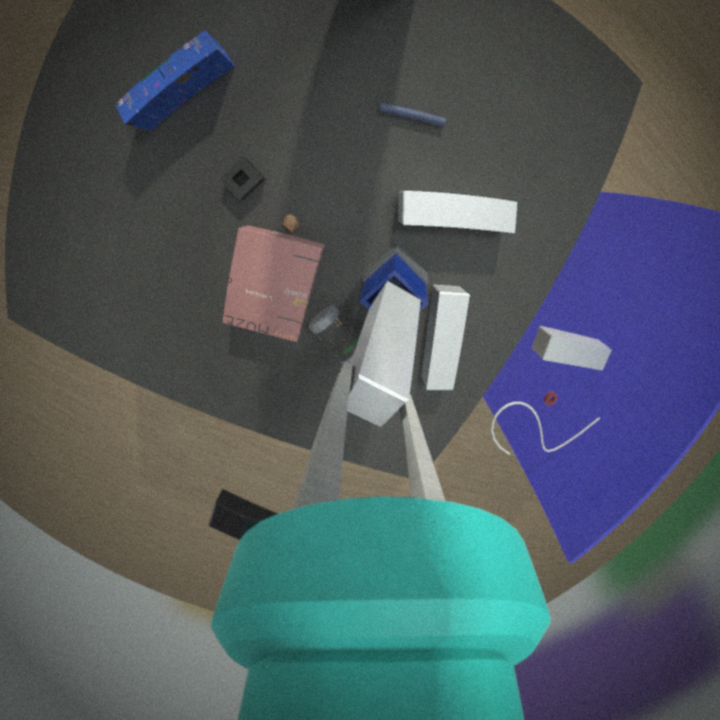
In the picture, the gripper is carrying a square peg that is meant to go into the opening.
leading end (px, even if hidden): [394, 303]
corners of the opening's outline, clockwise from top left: [365, 301], [394, 276], [421, 303], [393, 326]
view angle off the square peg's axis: 31 degrees
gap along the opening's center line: 3.6 mm
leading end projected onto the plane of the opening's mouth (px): [394, 301]
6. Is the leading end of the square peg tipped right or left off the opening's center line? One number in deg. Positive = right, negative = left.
5
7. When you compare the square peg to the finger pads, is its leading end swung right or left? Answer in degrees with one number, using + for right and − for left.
0
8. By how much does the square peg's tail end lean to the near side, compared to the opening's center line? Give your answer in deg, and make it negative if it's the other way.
-4
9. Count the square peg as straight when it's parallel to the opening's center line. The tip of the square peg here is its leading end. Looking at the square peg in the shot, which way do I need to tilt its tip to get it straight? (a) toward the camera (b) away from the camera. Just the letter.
b
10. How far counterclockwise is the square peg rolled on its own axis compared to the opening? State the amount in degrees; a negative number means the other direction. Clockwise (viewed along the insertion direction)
16
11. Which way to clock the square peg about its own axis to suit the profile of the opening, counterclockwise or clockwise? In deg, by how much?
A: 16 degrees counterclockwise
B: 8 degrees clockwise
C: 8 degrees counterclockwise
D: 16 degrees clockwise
D
